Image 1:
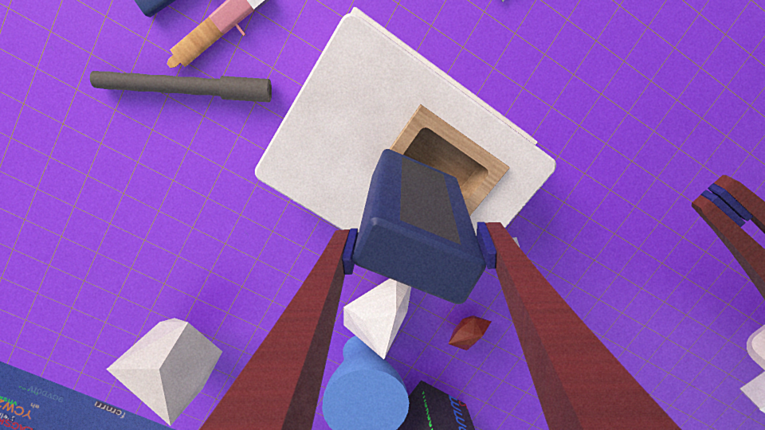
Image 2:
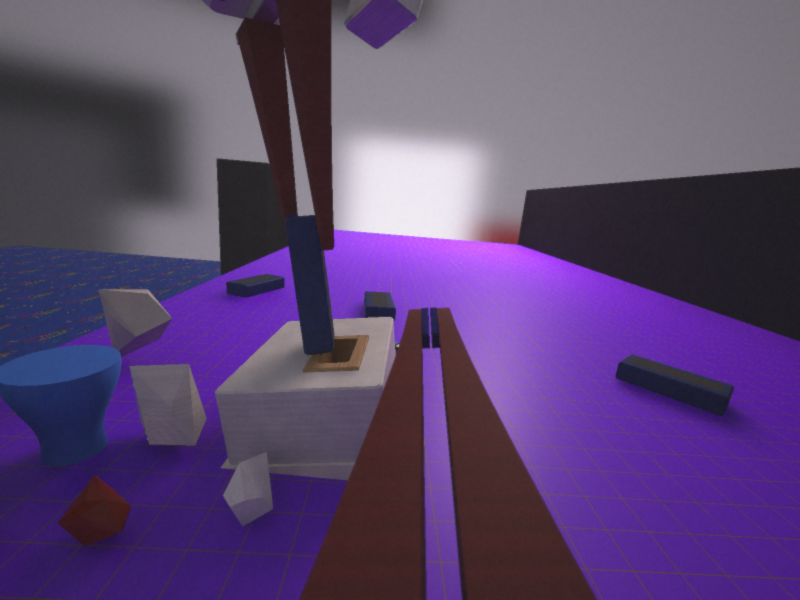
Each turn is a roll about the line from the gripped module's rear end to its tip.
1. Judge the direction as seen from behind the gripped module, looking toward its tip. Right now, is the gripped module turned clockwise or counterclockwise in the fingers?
clockwise

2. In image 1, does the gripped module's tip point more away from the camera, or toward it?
away

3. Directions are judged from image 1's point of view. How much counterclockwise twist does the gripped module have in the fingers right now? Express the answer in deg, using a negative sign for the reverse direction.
-27

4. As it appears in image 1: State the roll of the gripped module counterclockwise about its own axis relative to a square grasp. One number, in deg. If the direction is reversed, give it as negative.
-27

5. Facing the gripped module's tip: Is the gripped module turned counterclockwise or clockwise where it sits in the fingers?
counterclockwise
